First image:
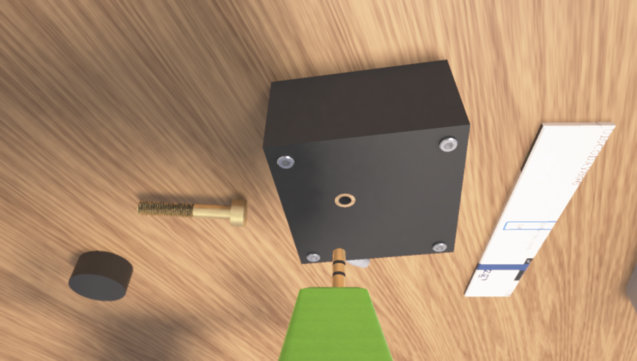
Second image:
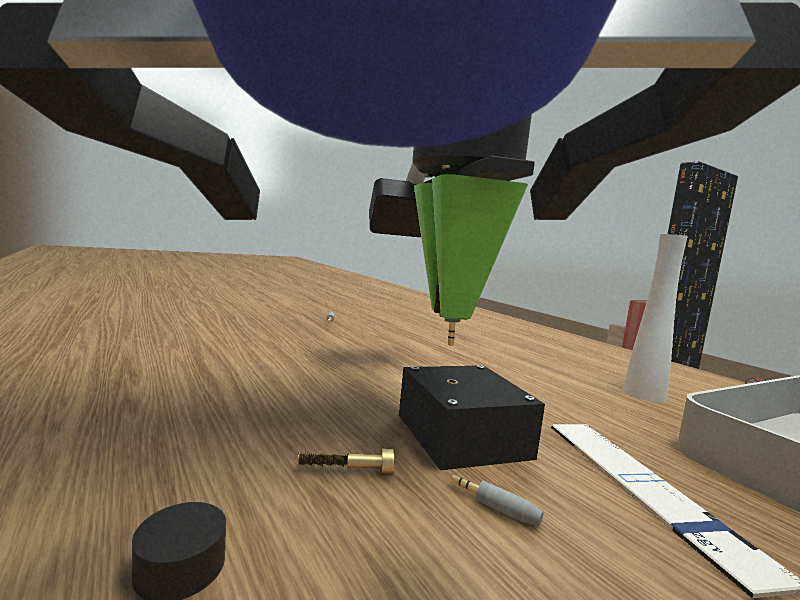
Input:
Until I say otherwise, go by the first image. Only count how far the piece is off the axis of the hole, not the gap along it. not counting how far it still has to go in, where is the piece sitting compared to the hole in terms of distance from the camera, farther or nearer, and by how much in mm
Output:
nearer, 3 mm
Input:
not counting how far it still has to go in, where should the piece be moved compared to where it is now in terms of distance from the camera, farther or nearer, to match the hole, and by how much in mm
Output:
farther, 3 mm
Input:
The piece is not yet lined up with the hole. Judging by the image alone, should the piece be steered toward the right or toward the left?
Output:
Toward the right
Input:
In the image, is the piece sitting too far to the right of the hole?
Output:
No
